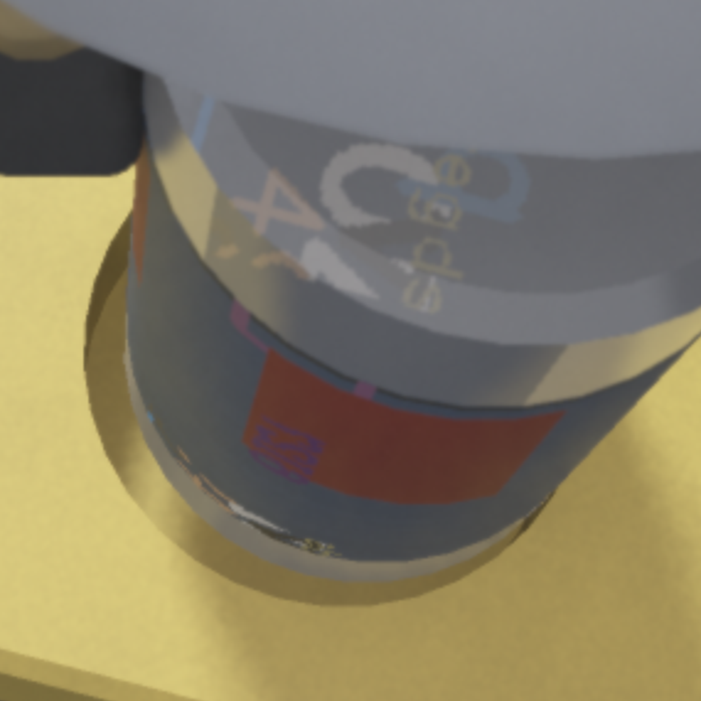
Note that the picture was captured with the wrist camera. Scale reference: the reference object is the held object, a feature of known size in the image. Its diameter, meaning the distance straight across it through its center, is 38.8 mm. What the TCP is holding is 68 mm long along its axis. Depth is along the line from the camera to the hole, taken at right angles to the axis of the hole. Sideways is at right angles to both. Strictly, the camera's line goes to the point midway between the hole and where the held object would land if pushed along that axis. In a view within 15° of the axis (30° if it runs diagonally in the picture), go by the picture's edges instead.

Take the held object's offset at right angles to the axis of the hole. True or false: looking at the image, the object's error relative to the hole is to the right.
True
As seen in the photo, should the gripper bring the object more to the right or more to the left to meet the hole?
It should bring it more to the left.
